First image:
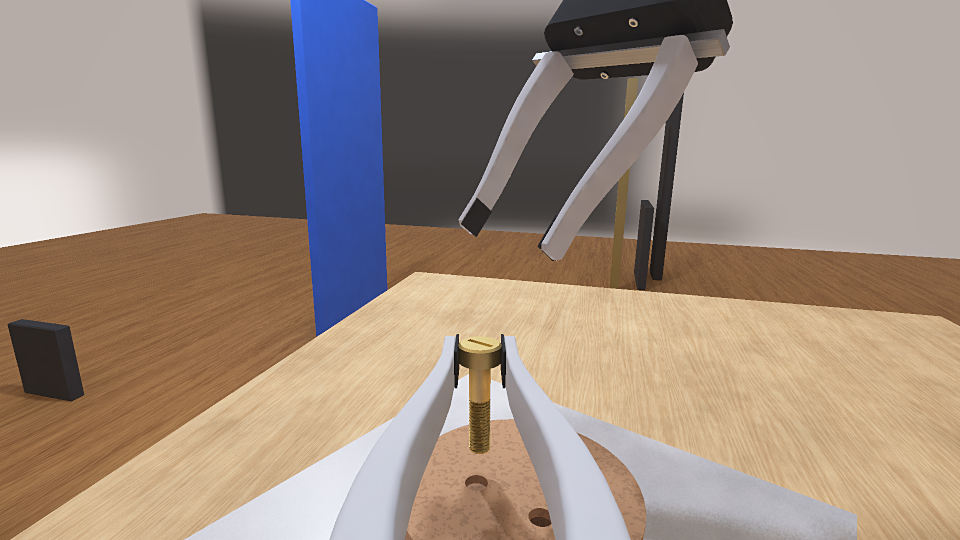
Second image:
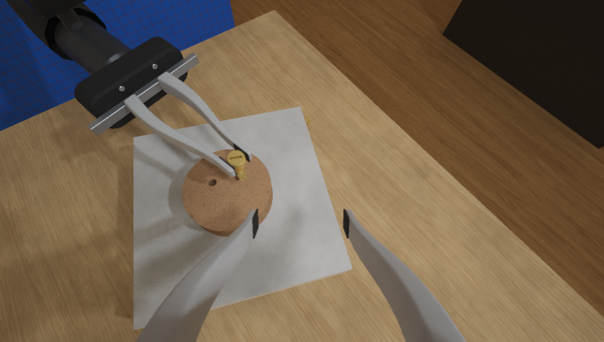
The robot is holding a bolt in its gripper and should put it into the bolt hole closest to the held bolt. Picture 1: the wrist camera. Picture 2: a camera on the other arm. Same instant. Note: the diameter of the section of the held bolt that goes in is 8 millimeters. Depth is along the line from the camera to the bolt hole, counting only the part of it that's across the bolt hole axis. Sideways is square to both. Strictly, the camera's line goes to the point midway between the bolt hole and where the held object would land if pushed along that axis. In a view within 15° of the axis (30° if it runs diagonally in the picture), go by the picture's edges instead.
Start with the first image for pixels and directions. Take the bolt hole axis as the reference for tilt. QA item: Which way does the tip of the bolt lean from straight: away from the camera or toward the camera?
The tip leans 3° toward the camera.
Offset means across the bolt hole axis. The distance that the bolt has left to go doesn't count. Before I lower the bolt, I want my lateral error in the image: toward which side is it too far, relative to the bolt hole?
The right.
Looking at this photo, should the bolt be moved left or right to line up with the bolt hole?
It should be moved left.
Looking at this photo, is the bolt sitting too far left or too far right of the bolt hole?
It's sitting too far right.
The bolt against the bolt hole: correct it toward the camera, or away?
toward the camera
